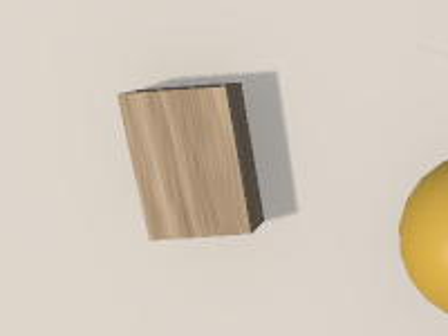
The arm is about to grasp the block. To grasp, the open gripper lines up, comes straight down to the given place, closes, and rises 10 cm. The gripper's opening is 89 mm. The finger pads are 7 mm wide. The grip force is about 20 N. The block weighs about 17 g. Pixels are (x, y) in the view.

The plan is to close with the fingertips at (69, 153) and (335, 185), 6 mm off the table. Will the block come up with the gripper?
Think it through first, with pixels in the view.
Way in: clear.
The fingers overlap it by 12 mm from their tips.
Width at the pads: 35 mm
Once gripped, the pads press on it about 10° from head-on.
Weight: about 17 g
Center of mass: (195, 161), 3 mm horizontally from the middle of where it's gripped
The pads can hold that.
Answer: Yes.
